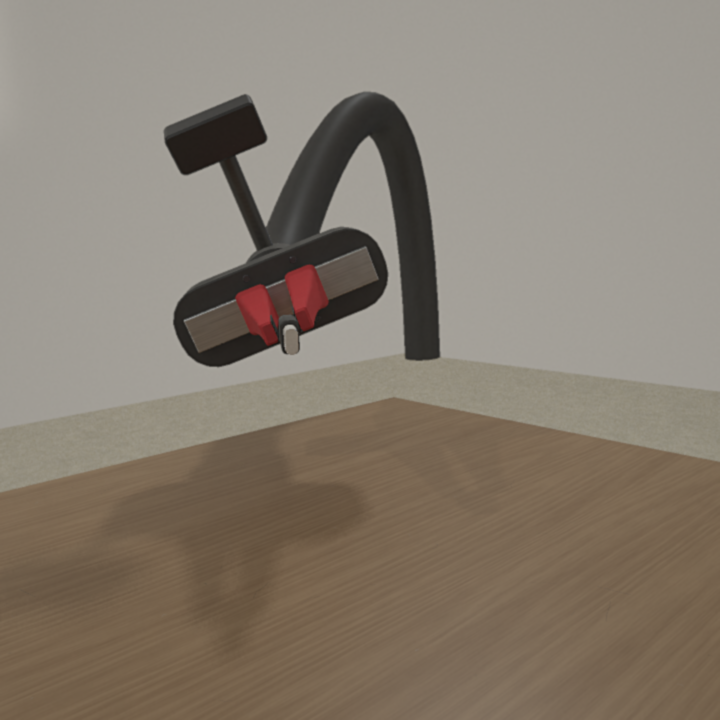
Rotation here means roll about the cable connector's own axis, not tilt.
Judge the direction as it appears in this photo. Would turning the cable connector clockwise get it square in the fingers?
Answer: no
